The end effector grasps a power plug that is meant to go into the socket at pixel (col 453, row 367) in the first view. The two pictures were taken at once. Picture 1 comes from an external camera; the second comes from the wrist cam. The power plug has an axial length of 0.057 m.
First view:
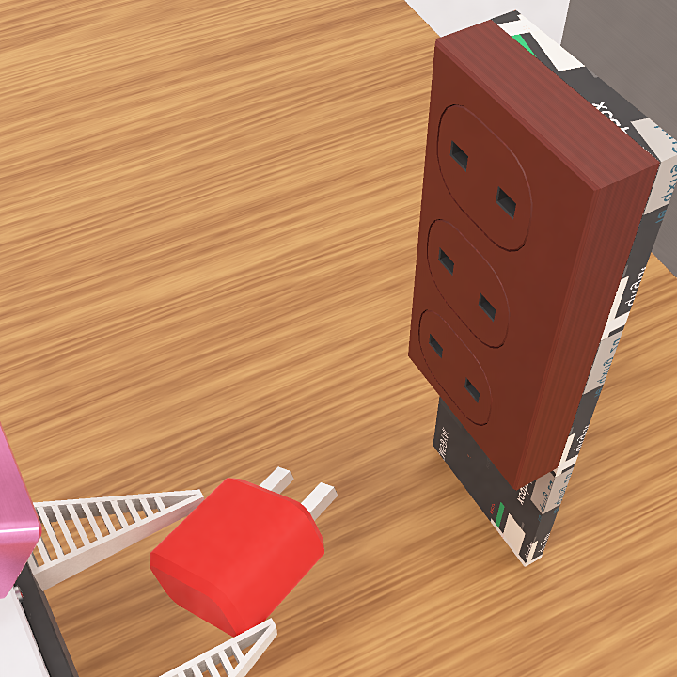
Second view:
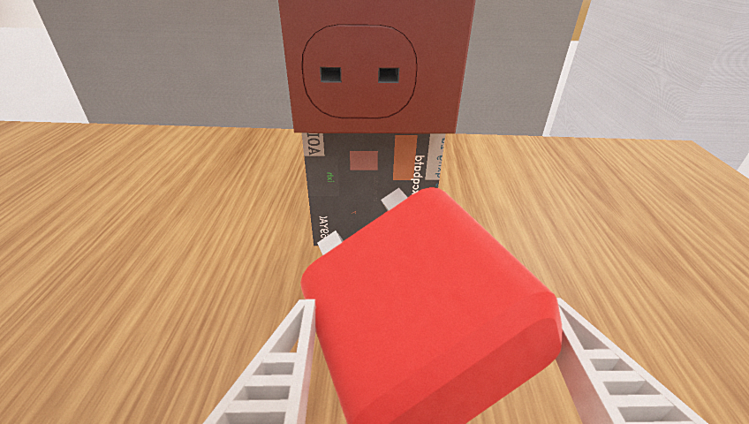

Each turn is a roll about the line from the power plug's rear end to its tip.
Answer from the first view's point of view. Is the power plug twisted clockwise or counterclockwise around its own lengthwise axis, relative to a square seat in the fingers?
Counterclockwise
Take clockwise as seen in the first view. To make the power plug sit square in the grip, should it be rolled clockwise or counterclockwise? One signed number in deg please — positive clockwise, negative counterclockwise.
27
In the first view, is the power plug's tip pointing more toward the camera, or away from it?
Away
